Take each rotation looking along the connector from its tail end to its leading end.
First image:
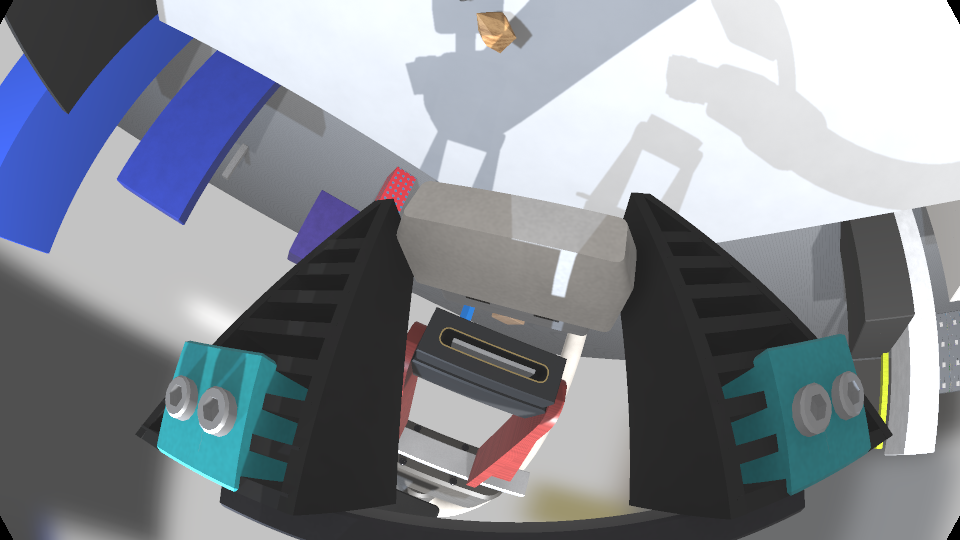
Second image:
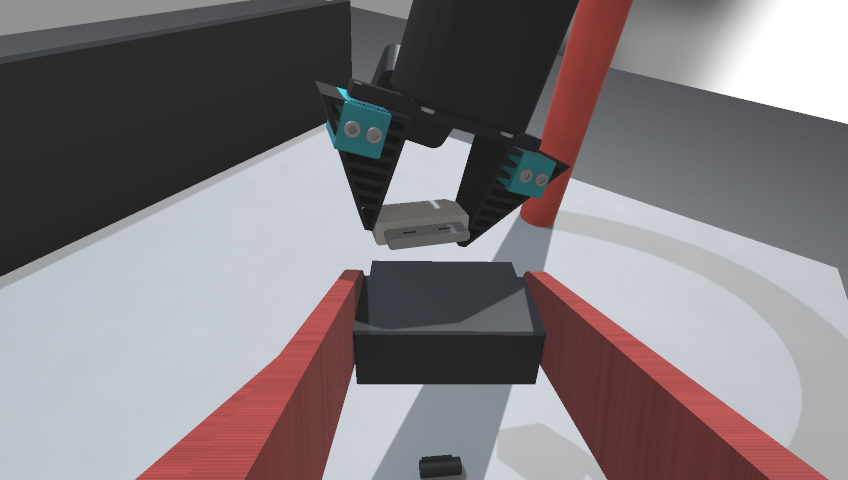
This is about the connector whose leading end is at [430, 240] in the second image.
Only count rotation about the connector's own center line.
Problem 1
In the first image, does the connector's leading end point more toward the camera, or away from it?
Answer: Away
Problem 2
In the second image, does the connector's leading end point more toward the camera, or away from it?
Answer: Toward
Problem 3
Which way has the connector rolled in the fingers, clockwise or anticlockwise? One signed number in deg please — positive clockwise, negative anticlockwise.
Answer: +17.6
